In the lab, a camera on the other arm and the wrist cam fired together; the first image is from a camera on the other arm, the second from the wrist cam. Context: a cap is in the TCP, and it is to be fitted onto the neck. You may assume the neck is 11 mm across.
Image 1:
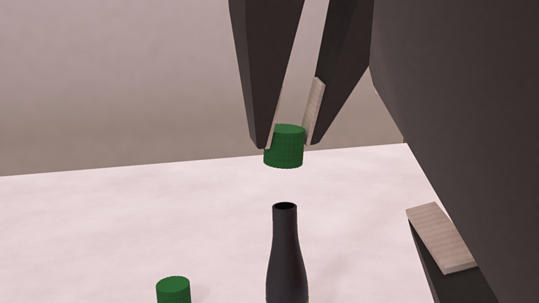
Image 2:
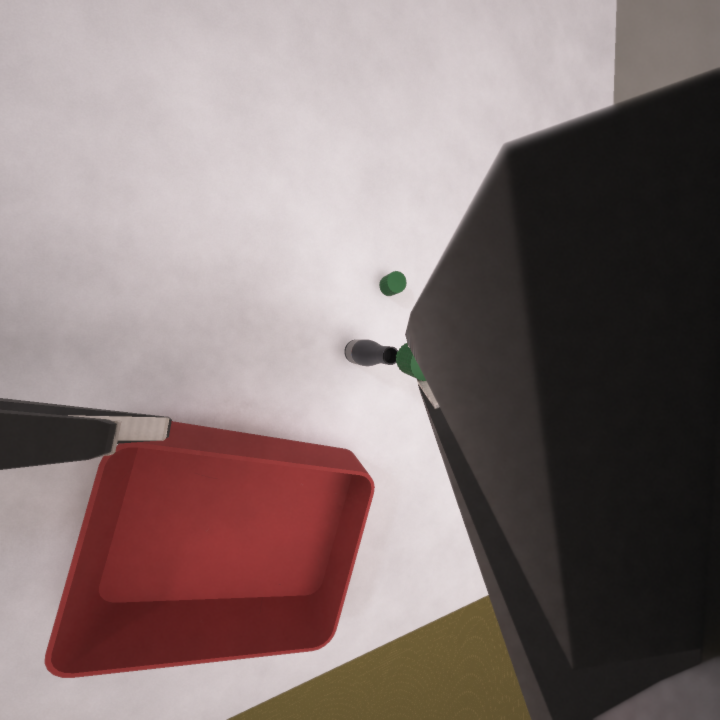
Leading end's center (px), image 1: (282, 162)
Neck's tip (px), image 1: (284, 206)
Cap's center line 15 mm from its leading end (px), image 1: (285, 128)
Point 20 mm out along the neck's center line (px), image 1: (283, 162)
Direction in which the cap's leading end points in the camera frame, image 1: [-0.06, 0.96, 0.29]
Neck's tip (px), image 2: (391, 355)
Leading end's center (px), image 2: (411, 357)
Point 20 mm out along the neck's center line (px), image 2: (408, 357)
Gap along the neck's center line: 19.3 mm
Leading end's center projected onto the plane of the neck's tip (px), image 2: (393, 355)
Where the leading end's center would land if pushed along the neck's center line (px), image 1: (284, 204)

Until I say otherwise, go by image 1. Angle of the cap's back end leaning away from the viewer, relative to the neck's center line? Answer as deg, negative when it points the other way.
-2

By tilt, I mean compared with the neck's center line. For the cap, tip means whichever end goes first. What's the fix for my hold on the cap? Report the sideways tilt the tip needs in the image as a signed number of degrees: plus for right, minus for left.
5°
